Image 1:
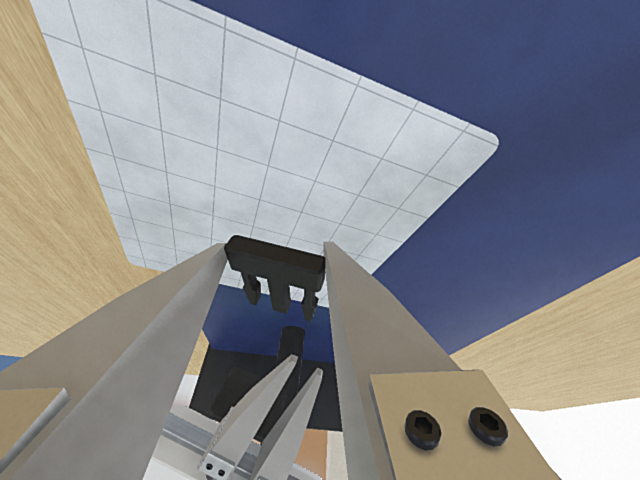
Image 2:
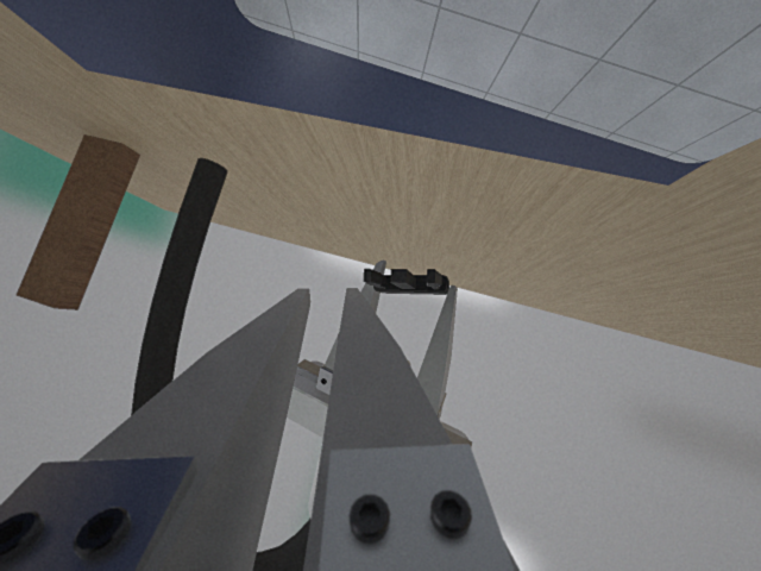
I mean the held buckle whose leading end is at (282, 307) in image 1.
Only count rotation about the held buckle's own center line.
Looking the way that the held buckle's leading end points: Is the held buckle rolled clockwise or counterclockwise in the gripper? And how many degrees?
clockwise, 19°
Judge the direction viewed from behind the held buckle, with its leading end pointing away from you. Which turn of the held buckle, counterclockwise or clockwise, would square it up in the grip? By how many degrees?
counterclockwise, 19°
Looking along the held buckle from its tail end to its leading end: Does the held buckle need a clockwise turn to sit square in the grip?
no
